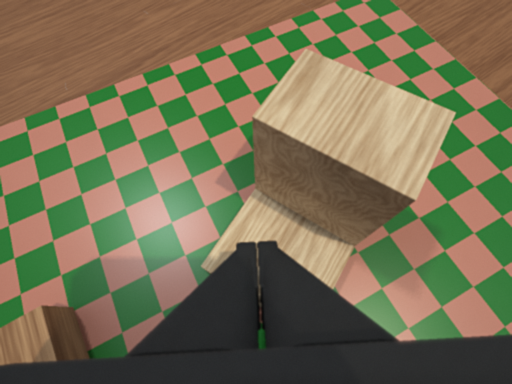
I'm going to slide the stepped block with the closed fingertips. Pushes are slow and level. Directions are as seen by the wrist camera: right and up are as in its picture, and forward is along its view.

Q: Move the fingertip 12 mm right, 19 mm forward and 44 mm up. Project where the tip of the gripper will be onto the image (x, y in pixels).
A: [283, 154]

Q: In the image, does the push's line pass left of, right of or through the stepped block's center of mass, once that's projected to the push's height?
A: Left of it

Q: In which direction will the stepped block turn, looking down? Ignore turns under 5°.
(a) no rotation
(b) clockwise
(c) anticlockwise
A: b

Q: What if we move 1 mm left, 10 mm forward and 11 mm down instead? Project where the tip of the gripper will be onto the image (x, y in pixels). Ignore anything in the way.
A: [256, 281]
